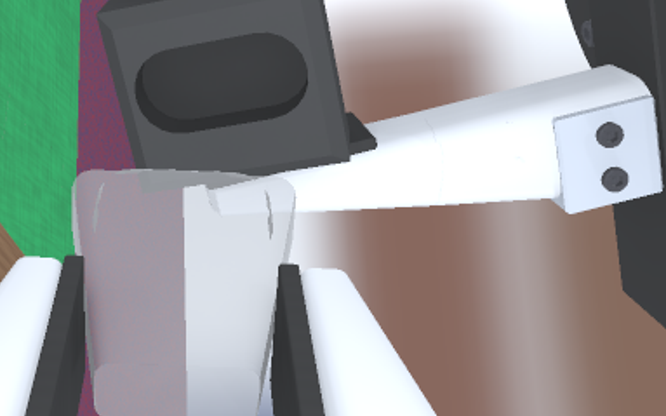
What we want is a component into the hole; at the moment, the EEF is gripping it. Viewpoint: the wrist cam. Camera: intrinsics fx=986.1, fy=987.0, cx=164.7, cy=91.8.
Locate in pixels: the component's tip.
(183, 192)

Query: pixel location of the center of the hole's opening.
(219, 84)

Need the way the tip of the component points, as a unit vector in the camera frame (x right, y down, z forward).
[0.03, -0.36, 0.93]

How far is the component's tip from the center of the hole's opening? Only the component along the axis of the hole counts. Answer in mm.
18 mm

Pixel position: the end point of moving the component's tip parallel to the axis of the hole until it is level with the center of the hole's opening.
(200, 146)

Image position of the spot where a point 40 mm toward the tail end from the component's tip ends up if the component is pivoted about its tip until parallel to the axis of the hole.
(127, 352)

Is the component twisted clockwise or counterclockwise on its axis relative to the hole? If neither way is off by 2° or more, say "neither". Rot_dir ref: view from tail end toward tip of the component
clockwise

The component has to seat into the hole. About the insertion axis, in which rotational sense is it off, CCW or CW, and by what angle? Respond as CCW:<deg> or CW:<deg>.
CW:15

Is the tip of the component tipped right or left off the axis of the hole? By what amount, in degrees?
left, 8°

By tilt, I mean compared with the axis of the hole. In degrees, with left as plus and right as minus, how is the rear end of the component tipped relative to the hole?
-8°

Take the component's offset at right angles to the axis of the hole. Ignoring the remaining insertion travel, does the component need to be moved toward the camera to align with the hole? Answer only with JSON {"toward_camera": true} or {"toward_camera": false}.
{"toward_camera": true}

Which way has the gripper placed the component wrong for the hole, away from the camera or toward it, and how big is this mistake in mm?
Away from the camera, 11 mm.

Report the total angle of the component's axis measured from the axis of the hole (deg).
8°
